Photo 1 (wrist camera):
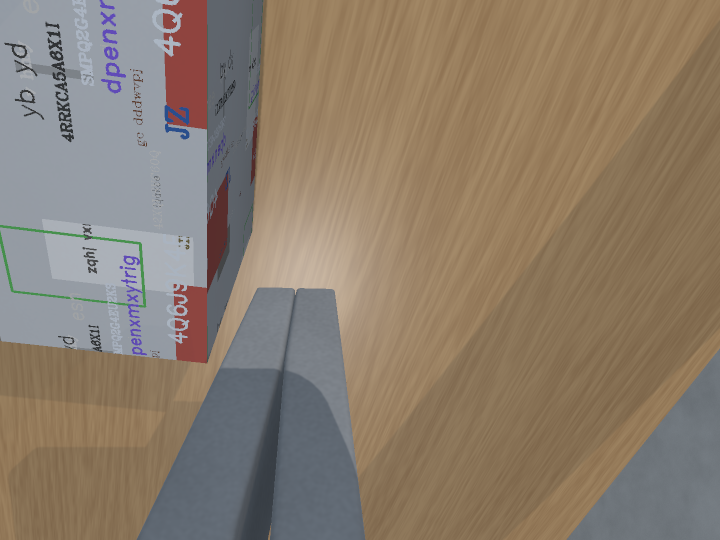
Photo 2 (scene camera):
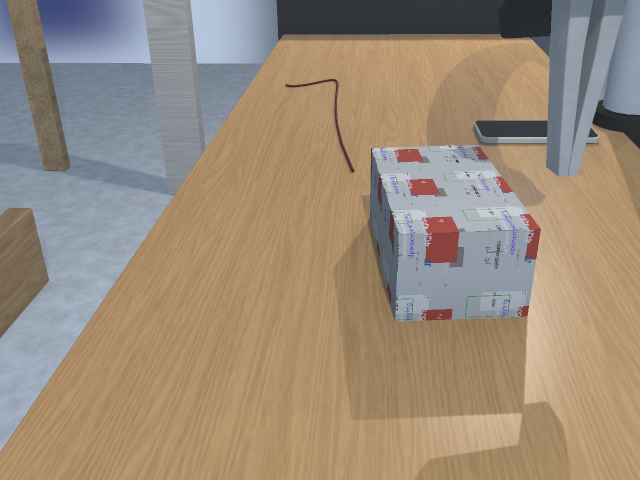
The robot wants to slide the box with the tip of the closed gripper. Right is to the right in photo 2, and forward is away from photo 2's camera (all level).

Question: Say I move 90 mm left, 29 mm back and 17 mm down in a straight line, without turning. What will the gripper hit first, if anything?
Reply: Nothing
